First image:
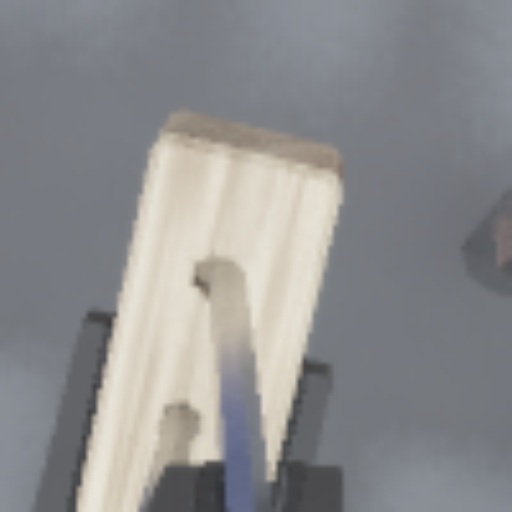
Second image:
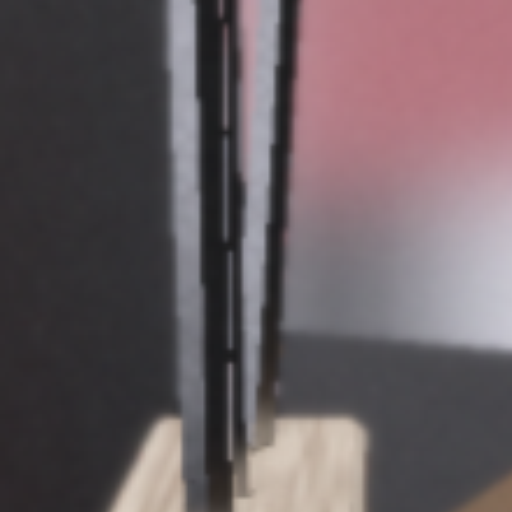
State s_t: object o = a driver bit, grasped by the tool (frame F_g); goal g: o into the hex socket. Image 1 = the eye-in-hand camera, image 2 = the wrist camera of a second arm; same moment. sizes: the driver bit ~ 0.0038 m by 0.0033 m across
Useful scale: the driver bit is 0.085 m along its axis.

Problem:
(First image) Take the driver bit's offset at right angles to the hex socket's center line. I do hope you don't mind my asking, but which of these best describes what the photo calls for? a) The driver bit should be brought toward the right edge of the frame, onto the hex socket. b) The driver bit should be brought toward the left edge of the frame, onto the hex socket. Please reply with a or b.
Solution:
b
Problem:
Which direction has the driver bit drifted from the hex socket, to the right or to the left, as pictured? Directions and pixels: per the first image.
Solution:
It has drifted to the right.
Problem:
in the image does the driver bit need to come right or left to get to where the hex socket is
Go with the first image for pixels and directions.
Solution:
left
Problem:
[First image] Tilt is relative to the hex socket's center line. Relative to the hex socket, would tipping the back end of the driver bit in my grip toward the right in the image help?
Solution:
No
